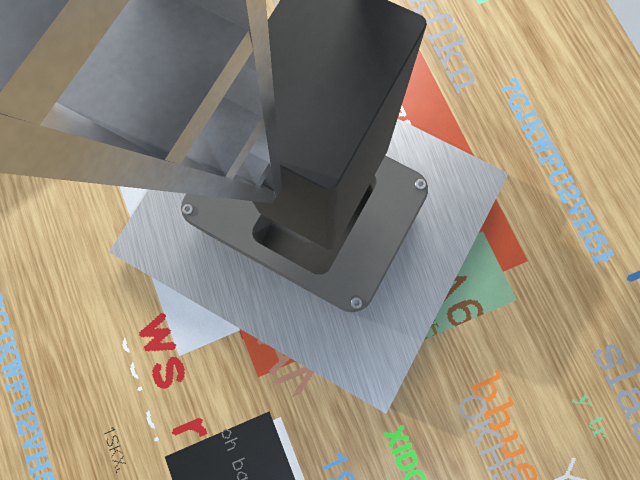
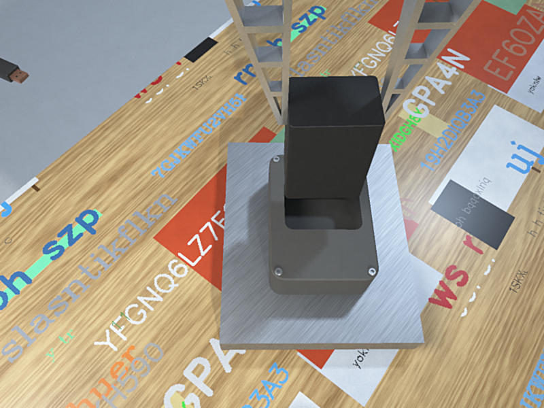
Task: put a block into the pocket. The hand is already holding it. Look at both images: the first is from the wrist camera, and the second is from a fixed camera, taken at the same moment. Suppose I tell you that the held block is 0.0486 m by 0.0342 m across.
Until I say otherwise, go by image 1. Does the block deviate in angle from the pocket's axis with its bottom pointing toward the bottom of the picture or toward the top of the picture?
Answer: down

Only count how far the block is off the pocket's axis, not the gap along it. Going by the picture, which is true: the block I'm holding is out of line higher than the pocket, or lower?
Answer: higher

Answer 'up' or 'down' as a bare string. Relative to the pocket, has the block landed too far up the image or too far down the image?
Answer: up
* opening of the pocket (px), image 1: (314,206)
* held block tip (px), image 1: (323,178)
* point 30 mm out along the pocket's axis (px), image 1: (310,188)
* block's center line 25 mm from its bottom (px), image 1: (322,153)
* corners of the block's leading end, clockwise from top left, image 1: (315,110), (390,146), (332,252), (255,211)
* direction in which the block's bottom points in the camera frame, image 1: [0.03, 0.20, 0.98]
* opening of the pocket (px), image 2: (322,204)
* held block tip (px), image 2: (321,175)
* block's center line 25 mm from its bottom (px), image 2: (325,154)
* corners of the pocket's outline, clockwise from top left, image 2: (283,179), (357,180), (363,229), (285,229)
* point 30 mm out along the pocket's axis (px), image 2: (328,182)
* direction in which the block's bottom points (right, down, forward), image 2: [0.00, 0.48, 0.88]
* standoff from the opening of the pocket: 33.2 mm
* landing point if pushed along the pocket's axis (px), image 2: (315,200)
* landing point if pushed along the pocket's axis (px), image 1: (325,200)

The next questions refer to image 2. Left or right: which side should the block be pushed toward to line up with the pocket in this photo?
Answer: right

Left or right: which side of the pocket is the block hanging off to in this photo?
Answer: left

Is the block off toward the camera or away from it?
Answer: away

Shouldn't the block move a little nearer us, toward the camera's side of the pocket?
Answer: Yes
